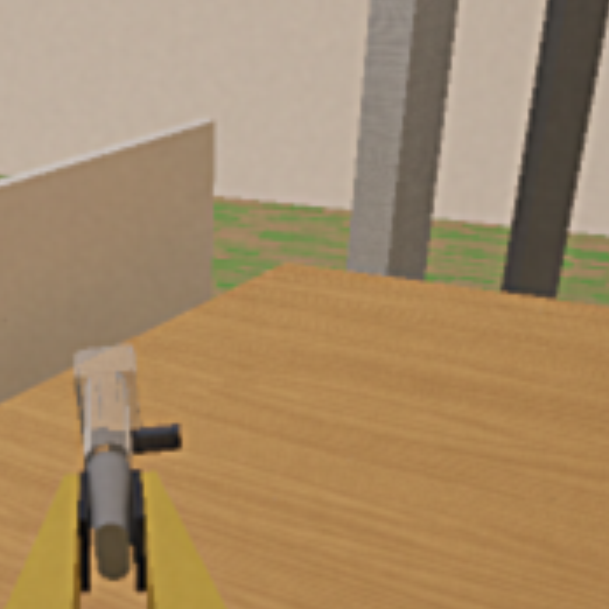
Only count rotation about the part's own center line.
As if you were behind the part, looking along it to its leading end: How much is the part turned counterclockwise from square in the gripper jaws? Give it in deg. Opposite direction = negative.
5
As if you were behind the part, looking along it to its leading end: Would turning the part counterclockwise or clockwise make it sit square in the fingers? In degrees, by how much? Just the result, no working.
Clockwise, 5°
